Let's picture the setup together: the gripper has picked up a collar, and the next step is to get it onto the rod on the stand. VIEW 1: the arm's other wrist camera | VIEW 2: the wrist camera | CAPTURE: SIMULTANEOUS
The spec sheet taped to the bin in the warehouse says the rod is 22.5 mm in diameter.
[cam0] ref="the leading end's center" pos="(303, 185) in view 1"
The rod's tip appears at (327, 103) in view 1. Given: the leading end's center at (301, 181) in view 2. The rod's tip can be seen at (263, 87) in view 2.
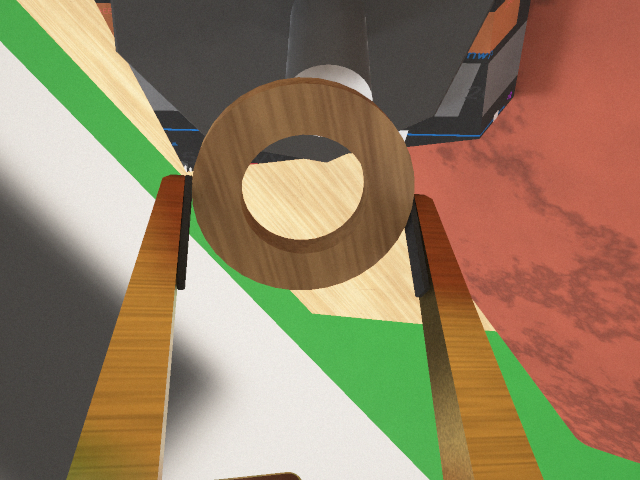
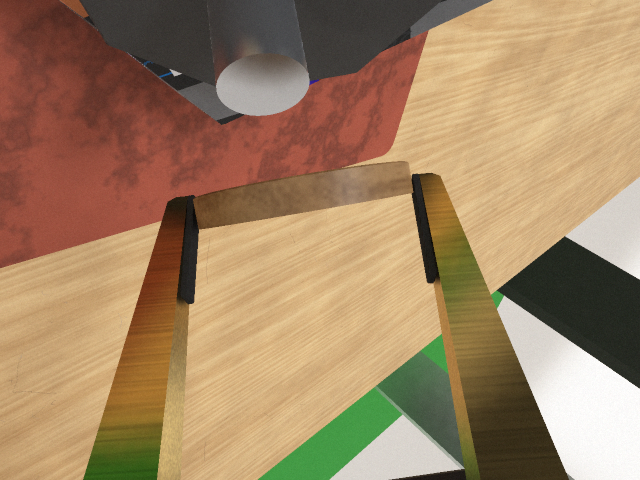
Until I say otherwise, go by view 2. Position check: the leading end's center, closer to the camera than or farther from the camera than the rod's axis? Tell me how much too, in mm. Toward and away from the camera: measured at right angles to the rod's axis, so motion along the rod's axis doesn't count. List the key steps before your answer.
View 2: leading end at (301, 181), rod at (263, 87)
View 1: leading end at (303, 185), rod at (327, 103)
Let g be the gap along the axis, d the offset away from view 2's camera, and s the offset to the right in view 2
s ≈ 5.1 mm
In view 2 it looks 20.4 mm out along the axis: 0.78 g + 0.63 d - 0.02 s = 20.4
In view 1 it looks 17.6 mm out along the axis: 0.62 g - 0.76 d - 0.22 s = 17.6
Solving: g = 27.8 mm, d = -1.9 mm
=> Closer, 1.9 mm
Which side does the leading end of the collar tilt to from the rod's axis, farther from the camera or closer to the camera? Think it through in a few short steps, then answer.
If it were straight, the collar would be seen about 62° from end-on
It's seen about 87° from end-on
Its rear end leans 87 - 62 = 25° farther from the camera, so its leading end points closer to the camera
=> Closer
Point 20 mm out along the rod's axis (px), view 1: (327, 159)
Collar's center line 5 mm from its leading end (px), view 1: (304, 194)
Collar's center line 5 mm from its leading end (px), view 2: (305, 203)
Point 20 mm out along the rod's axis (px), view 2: (274, 158)
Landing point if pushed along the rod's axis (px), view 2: (283, 78)
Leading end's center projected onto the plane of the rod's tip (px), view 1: (306, 104)
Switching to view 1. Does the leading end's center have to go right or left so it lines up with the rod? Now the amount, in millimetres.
Right, 5.4 mm
